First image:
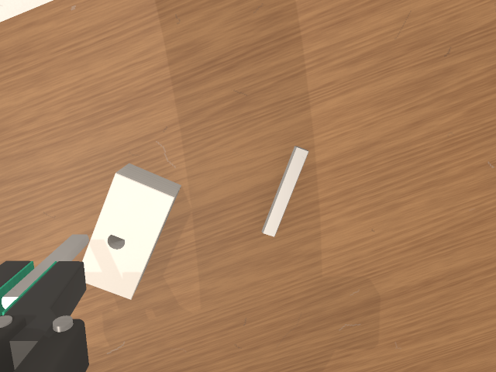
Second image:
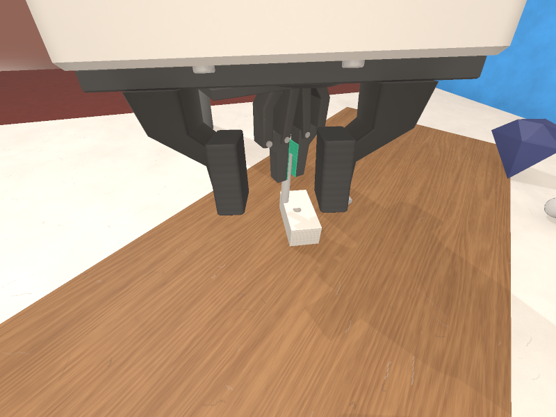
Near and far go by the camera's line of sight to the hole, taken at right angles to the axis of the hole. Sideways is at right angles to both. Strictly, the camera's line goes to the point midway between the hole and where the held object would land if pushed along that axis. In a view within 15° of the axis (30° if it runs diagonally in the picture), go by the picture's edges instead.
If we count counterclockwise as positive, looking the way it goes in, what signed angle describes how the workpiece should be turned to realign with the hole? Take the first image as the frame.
-23°

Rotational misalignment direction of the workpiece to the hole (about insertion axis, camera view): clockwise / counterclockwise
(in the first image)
counterclockwise

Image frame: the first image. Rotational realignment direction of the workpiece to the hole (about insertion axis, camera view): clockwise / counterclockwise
clockwise

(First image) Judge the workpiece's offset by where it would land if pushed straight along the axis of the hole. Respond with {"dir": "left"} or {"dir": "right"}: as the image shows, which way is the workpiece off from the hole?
{"dir": "left"}

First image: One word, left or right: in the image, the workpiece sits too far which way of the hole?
left
